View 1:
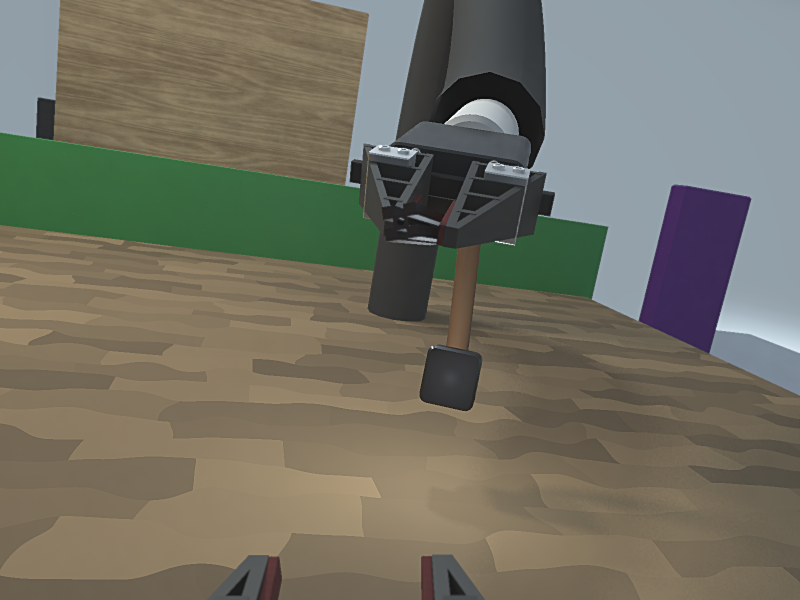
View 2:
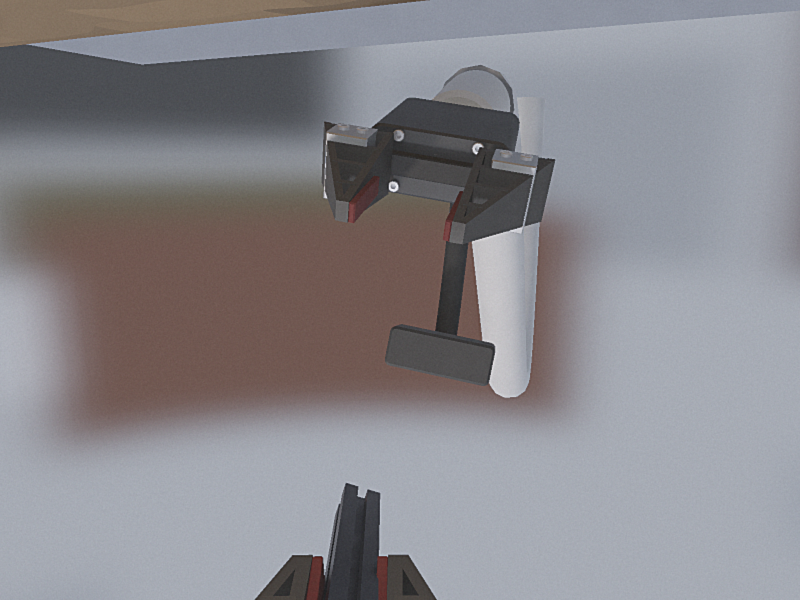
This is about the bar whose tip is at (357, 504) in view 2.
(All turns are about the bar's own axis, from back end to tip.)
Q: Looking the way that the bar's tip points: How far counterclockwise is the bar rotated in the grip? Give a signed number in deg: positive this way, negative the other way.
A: -18
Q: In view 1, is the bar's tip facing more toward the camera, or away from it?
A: toward
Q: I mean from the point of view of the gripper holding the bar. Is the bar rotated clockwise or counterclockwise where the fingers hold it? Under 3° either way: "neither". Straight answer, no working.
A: clockwise
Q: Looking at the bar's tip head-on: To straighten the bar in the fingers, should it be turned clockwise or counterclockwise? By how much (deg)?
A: 18° clockwise
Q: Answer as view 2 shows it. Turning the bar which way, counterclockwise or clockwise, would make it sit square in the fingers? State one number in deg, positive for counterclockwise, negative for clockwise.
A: 18
